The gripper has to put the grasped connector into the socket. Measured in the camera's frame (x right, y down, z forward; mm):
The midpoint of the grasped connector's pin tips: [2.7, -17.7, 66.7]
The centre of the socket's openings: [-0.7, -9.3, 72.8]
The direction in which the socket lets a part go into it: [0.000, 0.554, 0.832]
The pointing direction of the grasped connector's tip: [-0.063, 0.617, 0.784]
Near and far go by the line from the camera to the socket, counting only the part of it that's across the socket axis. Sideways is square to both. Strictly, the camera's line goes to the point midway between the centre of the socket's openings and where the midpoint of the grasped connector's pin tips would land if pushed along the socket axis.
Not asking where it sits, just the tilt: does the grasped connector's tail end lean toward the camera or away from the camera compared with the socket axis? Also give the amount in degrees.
5 deg away

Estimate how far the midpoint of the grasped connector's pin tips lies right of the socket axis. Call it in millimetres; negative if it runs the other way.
3.3

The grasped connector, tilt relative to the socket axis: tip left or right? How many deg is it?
3 deg left

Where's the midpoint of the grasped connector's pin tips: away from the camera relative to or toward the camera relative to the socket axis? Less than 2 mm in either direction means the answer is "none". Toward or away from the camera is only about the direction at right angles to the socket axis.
Away
